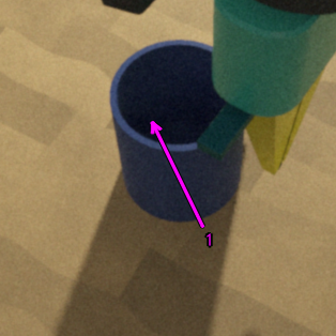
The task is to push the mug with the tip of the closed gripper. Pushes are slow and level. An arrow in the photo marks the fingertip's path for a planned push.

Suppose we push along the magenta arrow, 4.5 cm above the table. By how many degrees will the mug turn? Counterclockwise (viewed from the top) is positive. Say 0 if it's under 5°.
-31
